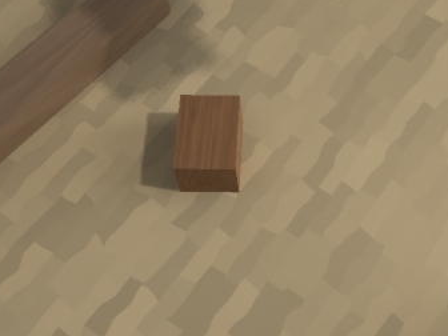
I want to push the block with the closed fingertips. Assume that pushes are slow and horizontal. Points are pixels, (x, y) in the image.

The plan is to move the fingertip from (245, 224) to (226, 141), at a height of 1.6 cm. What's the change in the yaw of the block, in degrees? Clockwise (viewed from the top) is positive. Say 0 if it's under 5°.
-37

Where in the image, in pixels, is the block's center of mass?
(209, 143)
